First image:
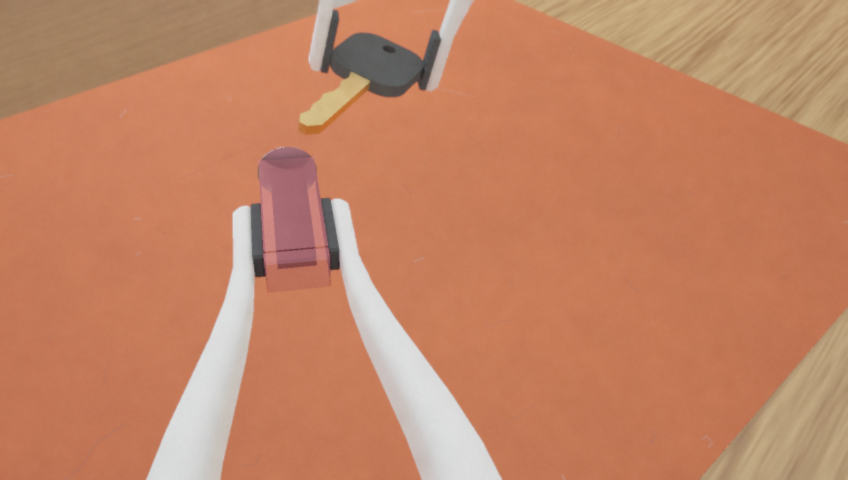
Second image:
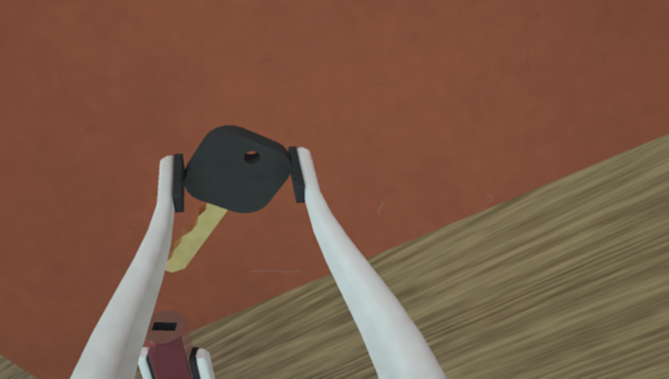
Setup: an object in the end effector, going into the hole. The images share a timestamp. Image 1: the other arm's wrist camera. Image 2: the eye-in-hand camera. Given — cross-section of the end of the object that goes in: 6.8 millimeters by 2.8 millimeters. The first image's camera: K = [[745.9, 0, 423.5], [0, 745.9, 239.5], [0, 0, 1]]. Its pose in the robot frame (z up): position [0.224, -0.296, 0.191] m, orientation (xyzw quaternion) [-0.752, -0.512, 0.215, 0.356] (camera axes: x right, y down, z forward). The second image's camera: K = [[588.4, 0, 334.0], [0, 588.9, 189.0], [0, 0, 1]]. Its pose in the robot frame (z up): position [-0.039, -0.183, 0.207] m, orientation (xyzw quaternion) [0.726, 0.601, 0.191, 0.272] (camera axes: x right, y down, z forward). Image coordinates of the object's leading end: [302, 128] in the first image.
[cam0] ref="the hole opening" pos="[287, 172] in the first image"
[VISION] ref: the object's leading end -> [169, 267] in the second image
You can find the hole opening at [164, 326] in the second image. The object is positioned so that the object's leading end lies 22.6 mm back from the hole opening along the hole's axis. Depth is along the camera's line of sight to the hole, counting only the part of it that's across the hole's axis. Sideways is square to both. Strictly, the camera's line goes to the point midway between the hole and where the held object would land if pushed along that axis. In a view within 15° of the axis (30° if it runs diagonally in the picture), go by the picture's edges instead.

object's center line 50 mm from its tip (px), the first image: [390, 52]
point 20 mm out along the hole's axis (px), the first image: [282, 125]
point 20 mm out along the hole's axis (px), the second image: [151, 280]
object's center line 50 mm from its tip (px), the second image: [255, 147]
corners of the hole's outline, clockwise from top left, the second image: [154, 322], [177, 322], [174, 331], [151, 330]
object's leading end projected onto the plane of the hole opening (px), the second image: [182, 320]
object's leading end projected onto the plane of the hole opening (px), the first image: [310, 181]
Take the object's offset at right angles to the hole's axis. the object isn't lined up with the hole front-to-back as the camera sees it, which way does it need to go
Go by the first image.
forward, toward the camera
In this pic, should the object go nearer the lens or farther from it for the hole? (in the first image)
Nearer
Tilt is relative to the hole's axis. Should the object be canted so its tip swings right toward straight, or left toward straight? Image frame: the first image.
Right
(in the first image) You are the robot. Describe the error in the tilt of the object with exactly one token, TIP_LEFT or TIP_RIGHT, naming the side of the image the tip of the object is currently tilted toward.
TIP_LEFT
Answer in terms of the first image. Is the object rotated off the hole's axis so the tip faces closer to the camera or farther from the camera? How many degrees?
closer, 2.7°
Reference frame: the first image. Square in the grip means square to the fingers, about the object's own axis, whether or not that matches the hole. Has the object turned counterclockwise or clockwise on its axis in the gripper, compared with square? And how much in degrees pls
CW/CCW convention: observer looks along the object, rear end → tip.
clockwise, 1.1°
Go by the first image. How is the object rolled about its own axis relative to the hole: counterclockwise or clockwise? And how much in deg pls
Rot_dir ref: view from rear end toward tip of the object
counterclockwise, 13.5°
